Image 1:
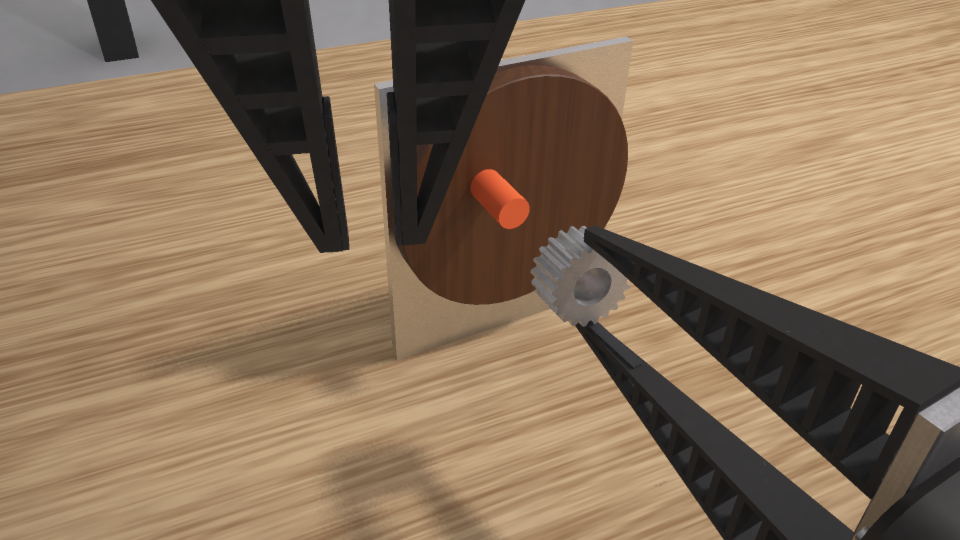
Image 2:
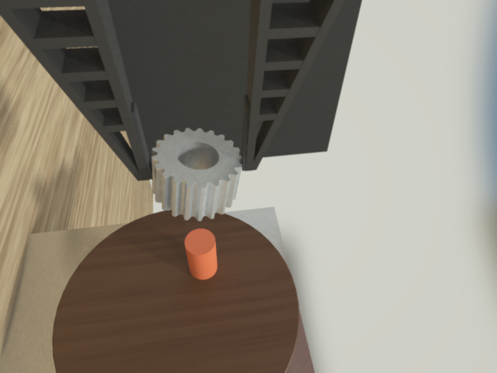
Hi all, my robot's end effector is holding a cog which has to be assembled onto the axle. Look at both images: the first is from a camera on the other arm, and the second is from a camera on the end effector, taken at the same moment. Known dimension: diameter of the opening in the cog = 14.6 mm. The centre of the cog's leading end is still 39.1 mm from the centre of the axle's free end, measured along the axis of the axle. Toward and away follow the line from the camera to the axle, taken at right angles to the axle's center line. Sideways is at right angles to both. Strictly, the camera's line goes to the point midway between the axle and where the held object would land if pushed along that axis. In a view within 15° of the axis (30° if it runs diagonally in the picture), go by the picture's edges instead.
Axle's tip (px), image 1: (514, 213)
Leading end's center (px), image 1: (569, 265)
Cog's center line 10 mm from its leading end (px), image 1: (583, 278)
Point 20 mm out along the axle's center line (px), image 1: (540, 240)
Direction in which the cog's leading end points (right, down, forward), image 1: [-0.38, -0.44, 0.81]
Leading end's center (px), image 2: (195, 188)
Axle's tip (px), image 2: (200, 241)
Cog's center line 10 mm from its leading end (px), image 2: (196, 169)
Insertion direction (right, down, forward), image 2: [-0.03, 0.63, 0.77]
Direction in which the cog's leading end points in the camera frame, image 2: [-0.17, 0.70, 0.69]
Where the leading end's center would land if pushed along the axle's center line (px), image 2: (201, 242)
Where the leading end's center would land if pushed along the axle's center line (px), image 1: (516, 211)
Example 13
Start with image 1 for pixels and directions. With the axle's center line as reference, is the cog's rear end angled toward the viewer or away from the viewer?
Toward
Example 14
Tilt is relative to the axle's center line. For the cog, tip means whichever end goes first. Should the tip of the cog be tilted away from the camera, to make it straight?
No
